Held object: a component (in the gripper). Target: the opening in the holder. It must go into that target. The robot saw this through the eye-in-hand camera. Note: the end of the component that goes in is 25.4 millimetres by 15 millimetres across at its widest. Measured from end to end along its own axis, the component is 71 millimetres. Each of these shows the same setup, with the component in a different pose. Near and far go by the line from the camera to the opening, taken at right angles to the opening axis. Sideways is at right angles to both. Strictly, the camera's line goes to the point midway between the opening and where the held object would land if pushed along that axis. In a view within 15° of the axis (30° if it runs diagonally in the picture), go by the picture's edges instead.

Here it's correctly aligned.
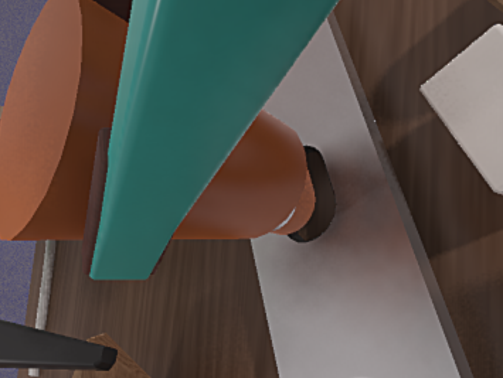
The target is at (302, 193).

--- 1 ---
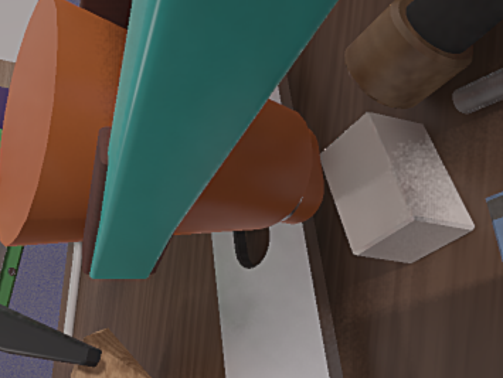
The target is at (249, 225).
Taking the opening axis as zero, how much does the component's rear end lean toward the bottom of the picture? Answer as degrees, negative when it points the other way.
0
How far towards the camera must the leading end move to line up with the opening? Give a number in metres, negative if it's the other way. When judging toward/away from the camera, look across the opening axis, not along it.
-0.0257
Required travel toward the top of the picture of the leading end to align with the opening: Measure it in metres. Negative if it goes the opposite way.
-0.0155
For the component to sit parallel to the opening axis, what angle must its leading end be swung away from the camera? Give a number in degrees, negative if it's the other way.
-2

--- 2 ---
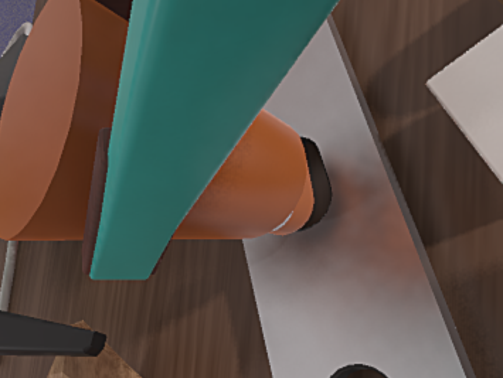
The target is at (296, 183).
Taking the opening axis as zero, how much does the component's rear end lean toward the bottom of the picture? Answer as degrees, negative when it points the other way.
4
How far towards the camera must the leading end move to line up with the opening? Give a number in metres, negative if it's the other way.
-0.0027
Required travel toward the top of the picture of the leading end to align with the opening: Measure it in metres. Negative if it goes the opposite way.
0.0021
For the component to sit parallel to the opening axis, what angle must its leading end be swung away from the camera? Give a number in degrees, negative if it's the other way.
6

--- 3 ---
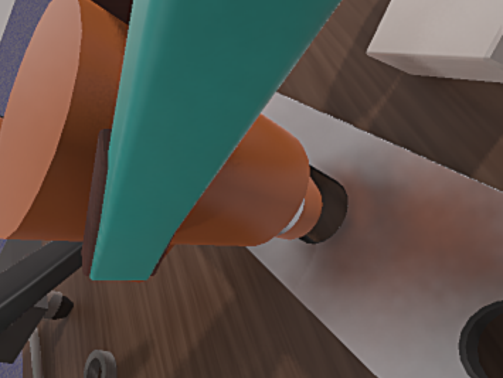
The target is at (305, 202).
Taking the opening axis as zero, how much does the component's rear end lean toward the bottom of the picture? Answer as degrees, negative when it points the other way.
0
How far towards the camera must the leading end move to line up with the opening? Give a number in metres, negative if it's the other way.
0.0000
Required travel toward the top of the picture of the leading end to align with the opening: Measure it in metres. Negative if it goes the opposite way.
-0.0001
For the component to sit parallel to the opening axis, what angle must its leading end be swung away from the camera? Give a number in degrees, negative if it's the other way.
0

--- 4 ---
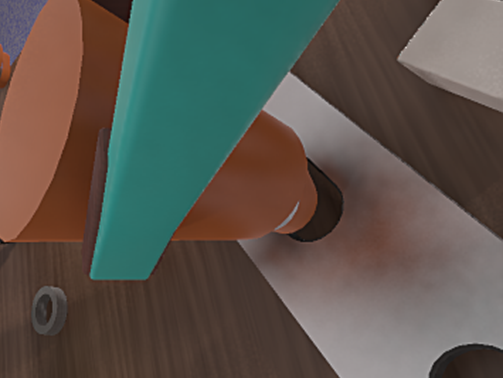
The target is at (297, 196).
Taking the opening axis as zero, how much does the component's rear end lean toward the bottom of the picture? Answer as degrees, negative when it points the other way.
4
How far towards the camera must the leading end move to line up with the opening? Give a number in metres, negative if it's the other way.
0.0018
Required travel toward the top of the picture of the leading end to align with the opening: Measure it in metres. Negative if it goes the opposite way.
-0.0007
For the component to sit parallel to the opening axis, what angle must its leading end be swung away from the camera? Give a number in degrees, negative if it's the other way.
10

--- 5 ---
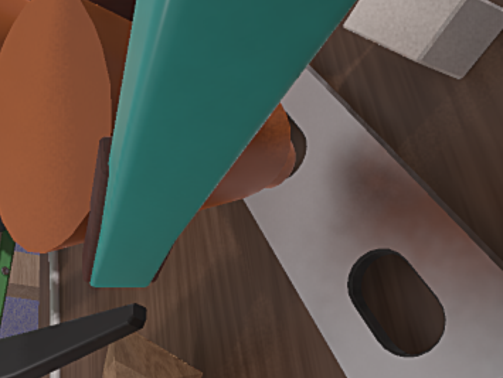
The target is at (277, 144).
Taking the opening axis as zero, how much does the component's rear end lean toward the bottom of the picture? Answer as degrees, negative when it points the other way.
8
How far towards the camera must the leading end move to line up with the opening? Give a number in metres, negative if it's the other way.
-0.0162
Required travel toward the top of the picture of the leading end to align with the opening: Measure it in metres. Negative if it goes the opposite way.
0.0011
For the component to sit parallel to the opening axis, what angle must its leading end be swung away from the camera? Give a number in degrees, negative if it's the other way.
-13
